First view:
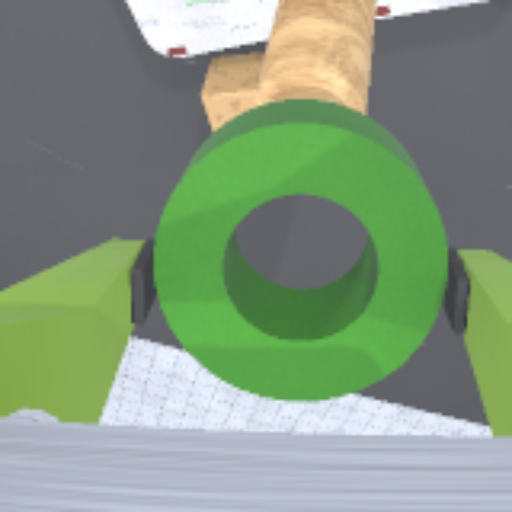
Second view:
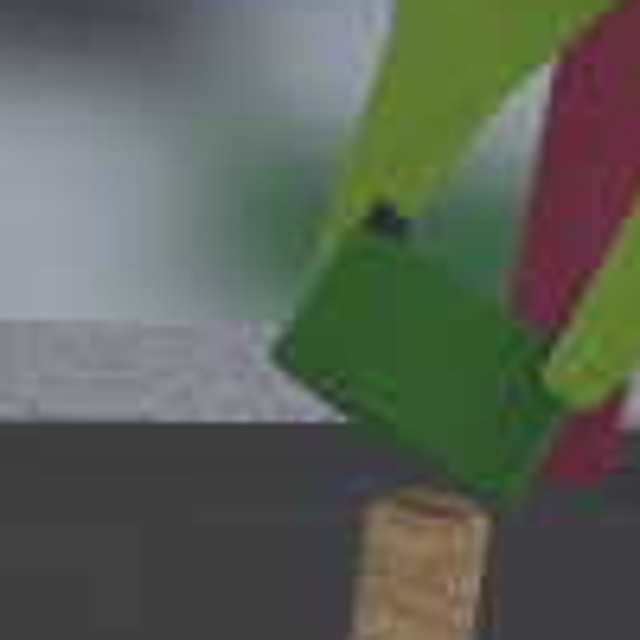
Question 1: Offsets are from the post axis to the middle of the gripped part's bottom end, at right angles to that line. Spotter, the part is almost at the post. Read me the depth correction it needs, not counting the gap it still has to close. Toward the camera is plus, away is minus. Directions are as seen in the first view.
+11.9 mm
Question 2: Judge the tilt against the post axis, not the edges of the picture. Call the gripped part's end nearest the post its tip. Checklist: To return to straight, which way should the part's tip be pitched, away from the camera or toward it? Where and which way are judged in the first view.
The tip should be pitched 30° toward the camera.
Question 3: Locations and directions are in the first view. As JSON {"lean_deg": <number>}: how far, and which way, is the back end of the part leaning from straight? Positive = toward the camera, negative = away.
{"lean_deg": 30}
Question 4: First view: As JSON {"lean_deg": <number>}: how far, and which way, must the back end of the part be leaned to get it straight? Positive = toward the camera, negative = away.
{"lean_deg": -30}
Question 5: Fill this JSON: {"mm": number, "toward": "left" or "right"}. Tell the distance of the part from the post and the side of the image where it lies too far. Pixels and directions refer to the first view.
{"mm": 1.8, "toward": "right"}
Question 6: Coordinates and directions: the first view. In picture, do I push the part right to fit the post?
No
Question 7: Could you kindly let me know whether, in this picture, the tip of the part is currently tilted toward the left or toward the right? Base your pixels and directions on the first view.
The tip is tilted toward the left.
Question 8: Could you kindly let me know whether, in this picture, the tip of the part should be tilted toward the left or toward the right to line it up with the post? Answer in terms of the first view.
The tip should be tilted toward the right.
